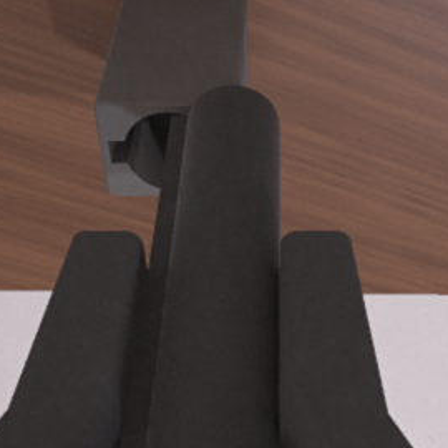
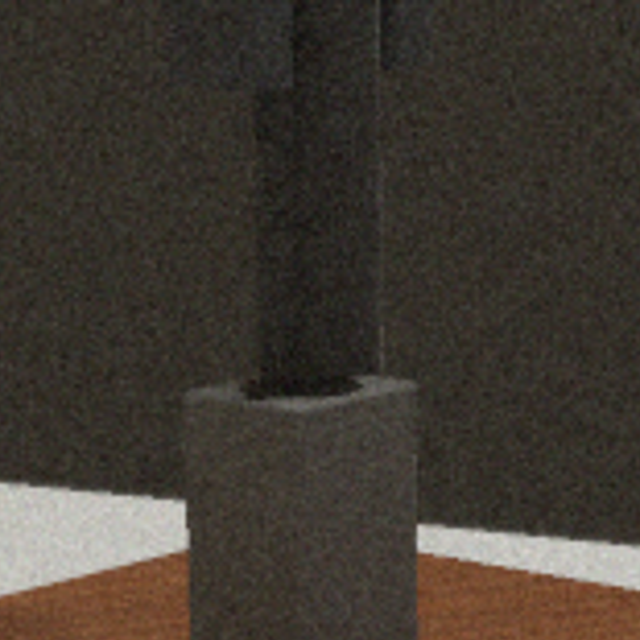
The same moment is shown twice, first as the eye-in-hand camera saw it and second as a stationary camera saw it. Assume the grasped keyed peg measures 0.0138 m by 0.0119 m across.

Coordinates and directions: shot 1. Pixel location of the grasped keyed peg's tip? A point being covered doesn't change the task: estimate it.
(233, 126)

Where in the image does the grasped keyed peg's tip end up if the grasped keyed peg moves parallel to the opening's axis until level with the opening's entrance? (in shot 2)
(323, 369)

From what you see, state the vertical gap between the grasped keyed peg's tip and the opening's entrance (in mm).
0

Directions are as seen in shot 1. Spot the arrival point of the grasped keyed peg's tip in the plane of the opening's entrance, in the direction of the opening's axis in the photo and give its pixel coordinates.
(233, 125)

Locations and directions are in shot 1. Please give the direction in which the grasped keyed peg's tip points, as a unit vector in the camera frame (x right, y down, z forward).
[0.00, -0.73, 0.69]

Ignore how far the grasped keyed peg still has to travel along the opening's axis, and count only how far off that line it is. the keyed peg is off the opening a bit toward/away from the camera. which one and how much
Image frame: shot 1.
toward, 5 mm

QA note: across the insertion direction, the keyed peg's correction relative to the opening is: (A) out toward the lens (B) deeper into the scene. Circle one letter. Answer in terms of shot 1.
B

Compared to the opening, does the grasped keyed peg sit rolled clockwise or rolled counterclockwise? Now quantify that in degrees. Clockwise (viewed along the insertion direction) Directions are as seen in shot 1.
1 degree counterclockwise

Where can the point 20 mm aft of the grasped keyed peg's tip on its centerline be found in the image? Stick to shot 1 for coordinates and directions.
(227, 226)

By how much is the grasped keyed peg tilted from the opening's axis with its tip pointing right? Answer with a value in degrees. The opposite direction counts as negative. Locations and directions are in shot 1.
0

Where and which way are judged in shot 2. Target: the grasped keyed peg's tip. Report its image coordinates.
(323, 368)

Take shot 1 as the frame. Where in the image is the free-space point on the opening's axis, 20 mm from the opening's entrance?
(155, 253)

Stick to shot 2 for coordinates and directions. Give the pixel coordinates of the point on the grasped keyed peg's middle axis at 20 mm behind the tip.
(320, 166)

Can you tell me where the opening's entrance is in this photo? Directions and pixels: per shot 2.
(299, 387)

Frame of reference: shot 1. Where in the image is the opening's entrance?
(170, 153)

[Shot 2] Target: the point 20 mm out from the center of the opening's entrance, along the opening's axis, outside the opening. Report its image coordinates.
(295, 181)
